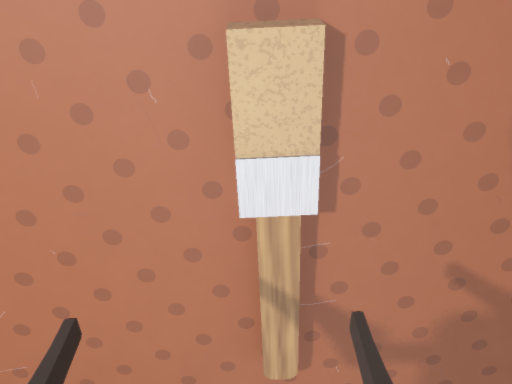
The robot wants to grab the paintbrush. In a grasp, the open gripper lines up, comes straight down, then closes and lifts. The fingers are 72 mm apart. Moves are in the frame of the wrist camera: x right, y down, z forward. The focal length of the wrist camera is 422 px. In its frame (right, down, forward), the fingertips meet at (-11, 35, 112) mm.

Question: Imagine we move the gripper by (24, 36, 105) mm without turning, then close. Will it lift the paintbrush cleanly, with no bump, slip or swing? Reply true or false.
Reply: true

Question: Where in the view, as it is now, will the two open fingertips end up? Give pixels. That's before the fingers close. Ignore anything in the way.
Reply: (212, 331) and (352, 328)

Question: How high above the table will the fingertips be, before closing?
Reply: 3 mm
